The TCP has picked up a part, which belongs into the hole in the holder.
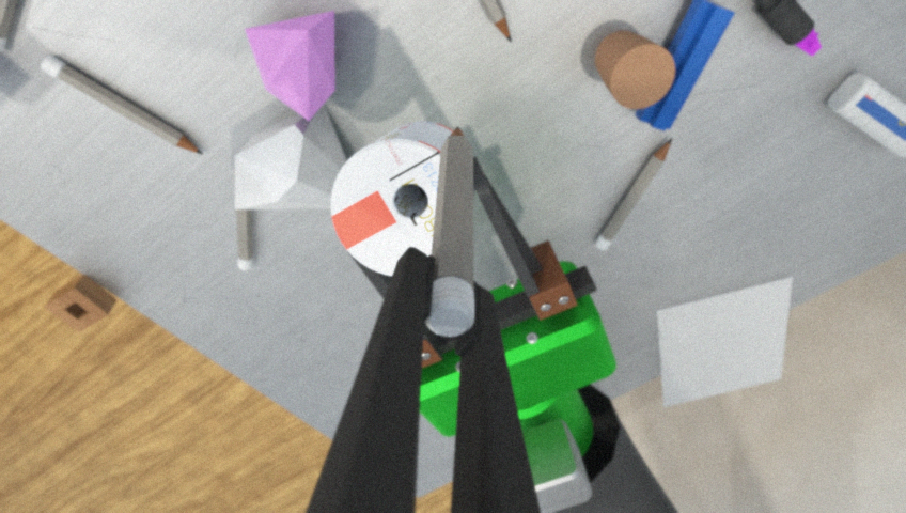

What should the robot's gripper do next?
Swing the part's back end 2° left and 18° up in the image, pivoting on its leading end. Move the part 15 mm left and 23 mm down in the image. Then slide it straight in.
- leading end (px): (457, 128)
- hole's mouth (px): (411, 201)
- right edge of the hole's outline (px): (428, 201)
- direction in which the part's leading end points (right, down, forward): [0.03, -0.59, 0.80]
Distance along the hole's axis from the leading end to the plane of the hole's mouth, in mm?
Hard to tell from nearly end-on: roughly 0 to 6 mm. A look from the side would help.
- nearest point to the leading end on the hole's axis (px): (410, 202)
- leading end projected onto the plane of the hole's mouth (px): (458, 127)
